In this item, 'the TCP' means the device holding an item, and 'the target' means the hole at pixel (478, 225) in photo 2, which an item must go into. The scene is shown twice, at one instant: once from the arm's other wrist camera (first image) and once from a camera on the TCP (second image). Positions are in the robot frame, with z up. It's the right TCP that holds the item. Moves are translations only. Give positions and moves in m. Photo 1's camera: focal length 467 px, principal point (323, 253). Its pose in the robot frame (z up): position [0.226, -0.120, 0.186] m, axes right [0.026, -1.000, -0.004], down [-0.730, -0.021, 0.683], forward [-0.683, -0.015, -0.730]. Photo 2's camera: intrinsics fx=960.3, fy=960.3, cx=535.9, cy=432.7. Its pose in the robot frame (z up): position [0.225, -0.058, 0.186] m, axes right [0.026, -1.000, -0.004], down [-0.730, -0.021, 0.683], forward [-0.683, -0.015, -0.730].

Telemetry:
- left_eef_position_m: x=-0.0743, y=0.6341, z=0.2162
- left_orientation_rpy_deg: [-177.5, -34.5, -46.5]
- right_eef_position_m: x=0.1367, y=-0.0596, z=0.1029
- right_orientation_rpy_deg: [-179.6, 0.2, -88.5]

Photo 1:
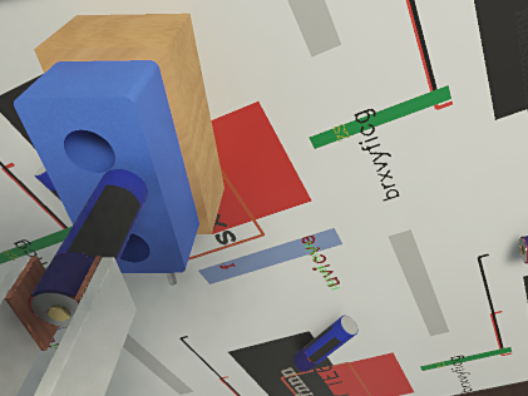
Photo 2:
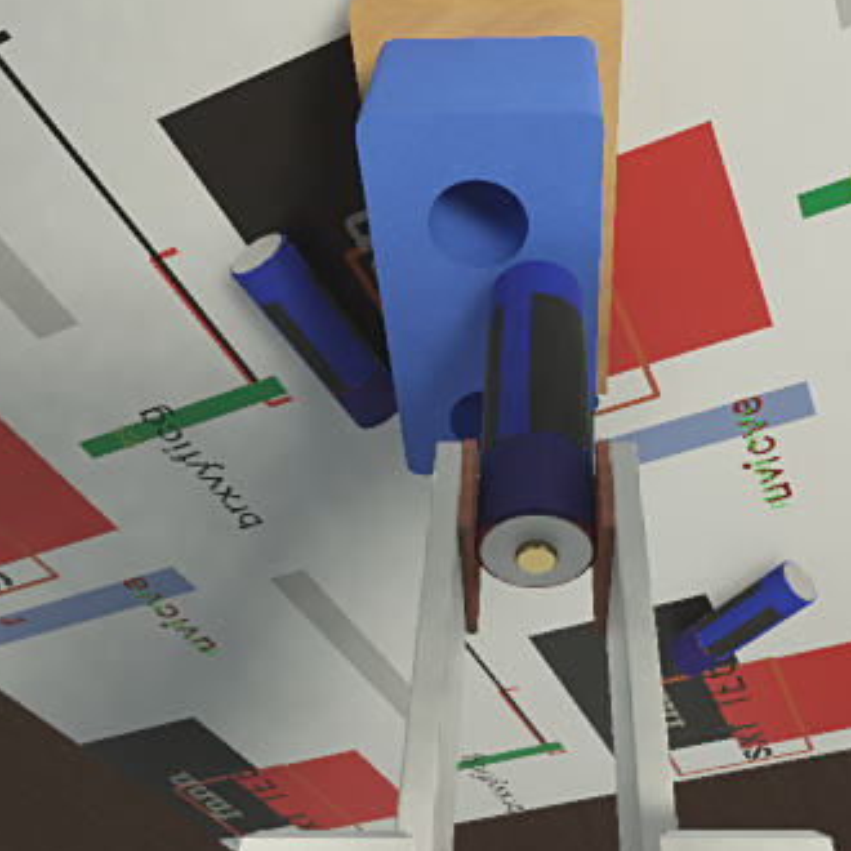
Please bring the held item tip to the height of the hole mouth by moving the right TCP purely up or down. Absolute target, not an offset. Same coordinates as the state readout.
x=0.1367, y=-0.0596, z=0.0998
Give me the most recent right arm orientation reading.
[-179.6, 0.2, -88.5]
